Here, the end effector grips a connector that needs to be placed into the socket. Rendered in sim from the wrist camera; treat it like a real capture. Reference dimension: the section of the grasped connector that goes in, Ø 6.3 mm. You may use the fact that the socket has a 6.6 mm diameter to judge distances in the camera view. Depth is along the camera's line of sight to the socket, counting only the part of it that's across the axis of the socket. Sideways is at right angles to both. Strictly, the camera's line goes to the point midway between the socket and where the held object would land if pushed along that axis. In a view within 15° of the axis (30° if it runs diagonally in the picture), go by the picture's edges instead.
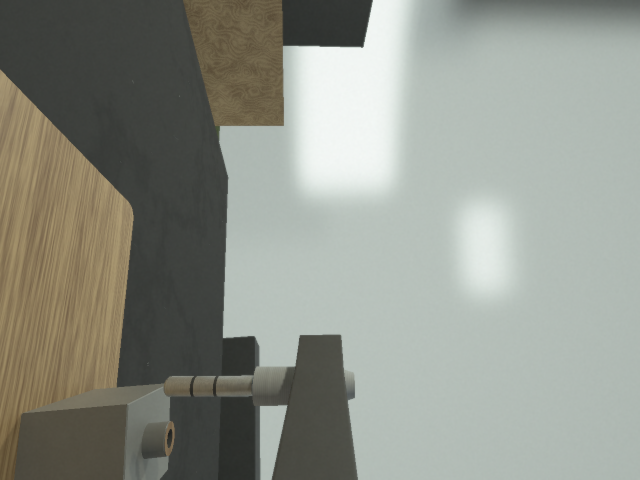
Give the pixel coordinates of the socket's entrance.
[169, 438]
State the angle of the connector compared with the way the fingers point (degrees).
90
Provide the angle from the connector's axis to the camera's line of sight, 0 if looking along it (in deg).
67
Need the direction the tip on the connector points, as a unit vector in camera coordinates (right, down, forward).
[-1.00, 0.01, 0.01]
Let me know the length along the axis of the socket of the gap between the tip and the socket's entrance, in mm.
5.8
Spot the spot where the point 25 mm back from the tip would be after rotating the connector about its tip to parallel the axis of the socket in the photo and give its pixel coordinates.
[242, 380]
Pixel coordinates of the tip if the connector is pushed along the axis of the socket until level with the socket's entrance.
[148, 387]
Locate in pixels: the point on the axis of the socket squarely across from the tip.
[185, 436]
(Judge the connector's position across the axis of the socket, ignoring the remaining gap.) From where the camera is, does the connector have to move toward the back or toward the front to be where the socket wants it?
back
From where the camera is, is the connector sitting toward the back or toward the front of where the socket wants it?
front
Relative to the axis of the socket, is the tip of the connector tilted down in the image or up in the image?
Up
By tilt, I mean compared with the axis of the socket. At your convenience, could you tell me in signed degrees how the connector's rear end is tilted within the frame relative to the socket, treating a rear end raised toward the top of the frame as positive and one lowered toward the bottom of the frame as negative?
-4°
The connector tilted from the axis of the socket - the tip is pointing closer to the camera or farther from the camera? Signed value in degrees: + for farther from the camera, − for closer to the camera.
6
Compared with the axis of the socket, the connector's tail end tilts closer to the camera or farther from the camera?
Closer
